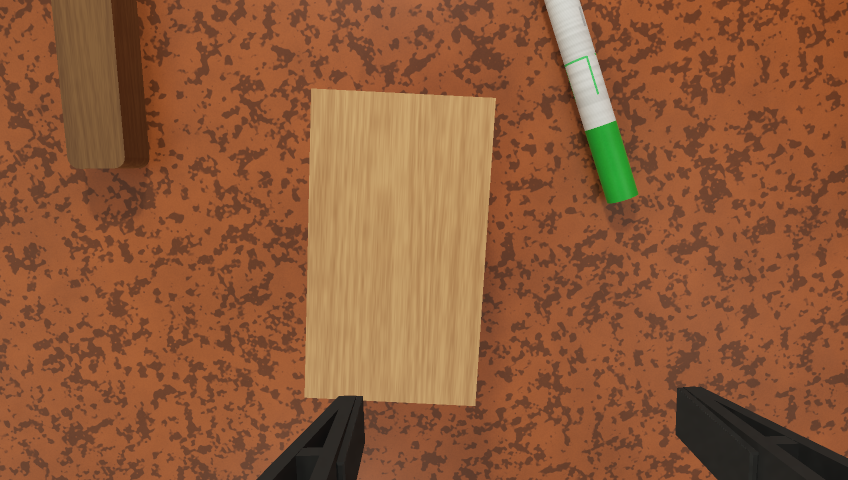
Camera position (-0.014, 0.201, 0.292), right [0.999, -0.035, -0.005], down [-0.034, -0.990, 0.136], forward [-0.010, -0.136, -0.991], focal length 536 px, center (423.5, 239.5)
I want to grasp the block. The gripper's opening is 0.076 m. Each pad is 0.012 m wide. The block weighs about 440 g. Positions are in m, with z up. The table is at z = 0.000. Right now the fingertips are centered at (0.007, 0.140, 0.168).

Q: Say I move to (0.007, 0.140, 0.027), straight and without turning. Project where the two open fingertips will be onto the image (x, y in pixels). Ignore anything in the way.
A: (396, 288) and (547, 284)

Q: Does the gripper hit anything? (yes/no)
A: yes

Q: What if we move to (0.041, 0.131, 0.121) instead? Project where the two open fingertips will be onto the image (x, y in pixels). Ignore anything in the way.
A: (483, 375) and (712, 369)

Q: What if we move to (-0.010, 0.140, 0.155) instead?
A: (306, 398) and (589, 391)
